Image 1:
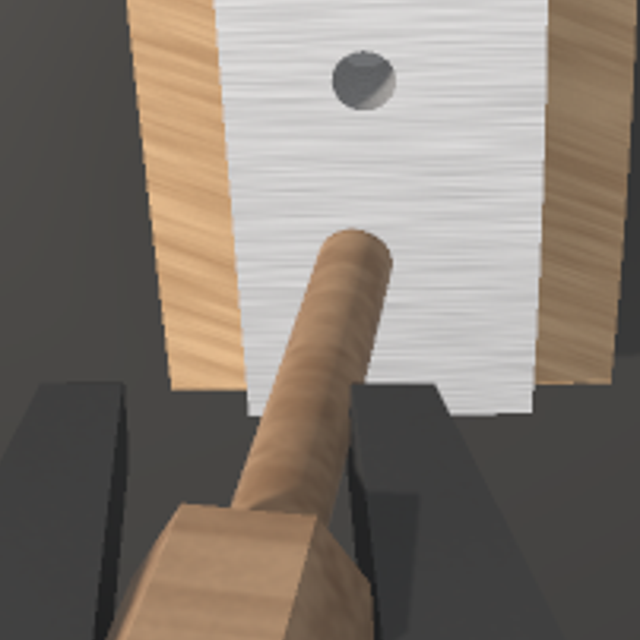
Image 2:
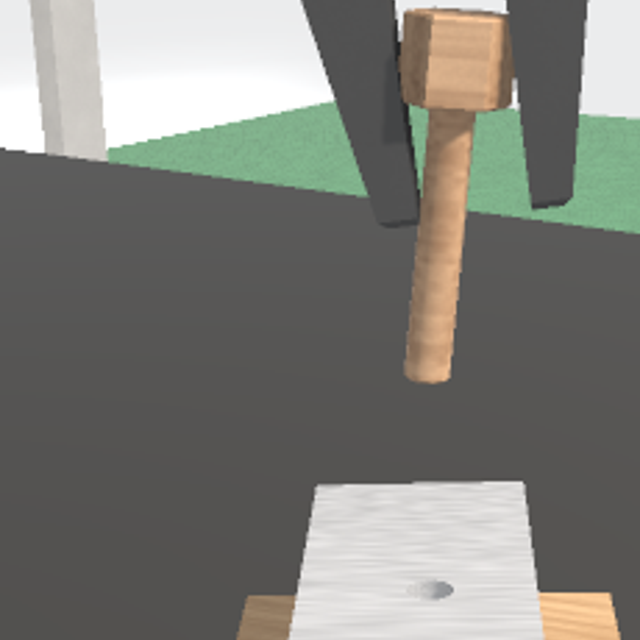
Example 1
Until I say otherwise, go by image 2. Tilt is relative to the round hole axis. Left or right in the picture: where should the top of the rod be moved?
Left
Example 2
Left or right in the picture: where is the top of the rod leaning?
Right
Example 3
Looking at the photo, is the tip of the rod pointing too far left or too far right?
It's pointing too far left.
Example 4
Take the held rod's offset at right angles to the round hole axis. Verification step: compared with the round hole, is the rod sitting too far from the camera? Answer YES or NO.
YES
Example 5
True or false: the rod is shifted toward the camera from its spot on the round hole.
False
